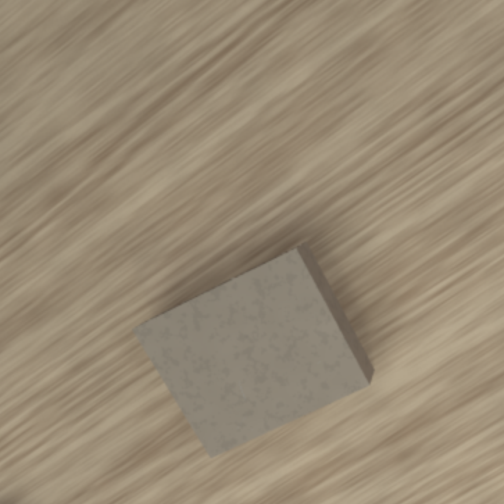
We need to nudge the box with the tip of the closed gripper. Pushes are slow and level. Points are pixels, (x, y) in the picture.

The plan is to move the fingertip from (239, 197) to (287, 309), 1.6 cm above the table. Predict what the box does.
It slides, and turns clockwise by about 25° (seen from above).
